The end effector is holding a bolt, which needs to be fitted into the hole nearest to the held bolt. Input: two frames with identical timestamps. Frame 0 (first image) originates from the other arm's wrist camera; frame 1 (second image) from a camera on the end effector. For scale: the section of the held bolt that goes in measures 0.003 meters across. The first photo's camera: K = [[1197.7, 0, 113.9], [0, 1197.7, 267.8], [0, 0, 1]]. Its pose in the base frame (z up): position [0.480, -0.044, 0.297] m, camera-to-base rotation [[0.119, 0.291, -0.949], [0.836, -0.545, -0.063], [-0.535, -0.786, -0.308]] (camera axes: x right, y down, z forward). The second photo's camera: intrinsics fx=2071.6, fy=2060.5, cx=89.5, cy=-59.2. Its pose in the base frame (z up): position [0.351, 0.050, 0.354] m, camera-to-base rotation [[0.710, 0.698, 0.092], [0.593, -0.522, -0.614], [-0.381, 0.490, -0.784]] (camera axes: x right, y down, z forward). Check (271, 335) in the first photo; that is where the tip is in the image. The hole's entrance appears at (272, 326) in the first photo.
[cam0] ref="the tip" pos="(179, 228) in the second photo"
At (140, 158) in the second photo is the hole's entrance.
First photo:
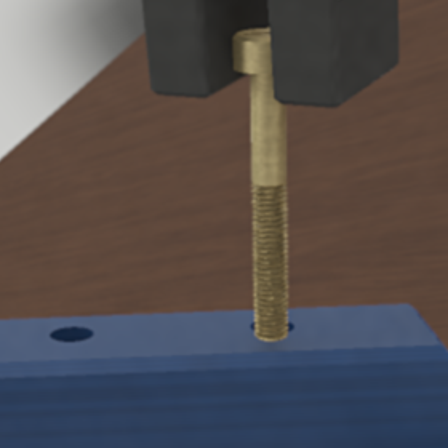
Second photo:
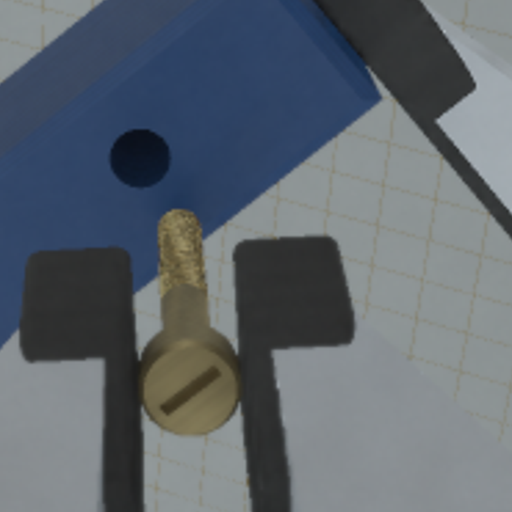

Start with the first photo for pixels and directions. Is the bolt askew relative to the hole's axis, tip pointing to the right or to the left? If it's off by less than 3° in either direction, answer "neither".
neither
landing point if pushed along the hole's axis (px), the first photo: (271, 346)
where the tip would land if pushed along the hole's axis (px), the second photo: (179, 223)
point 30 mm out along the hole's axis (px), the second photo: (139, 303)

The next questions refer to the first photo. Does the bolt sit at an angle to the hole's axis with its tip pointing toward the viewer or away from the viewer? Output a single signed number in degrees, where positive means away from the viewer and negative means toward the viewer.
2

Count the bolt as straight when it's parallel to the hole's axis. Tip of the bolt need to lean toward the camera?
Yes
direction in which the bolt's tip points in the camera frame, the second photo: [0.02, -0.20, 0.98]

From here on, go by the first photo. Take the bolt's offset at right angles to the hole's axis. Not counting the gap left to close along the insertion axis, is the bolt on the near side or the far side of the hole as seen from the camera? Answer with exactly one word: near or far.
near

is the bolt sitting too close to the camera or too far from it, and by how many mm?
too close to the camera, 5.3 mm
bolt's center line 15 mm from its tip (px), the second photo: (184, 310)
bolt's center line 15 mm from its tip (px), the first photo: (269, 173)
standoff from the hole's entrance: 0.11 cm
